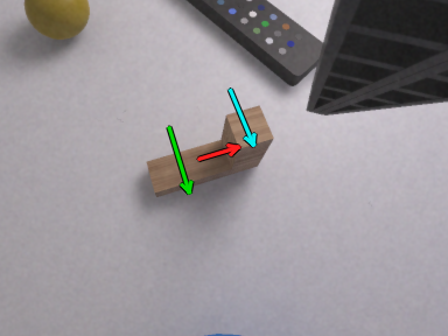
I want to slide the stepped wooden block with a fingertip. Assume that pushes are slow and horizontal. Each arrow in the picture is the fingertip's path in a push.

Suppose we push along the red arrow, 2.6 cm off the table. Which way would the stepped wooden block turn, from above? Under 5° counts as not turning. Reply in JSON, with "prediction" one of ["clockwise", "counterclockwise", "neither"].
{"prediction": "neither"}

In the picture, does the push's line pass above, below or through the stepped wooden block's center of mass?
Through it

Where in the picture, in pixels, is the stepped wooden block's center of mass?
[221, 153]

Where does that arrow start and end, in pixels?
From [199, 159] to [238, 147]
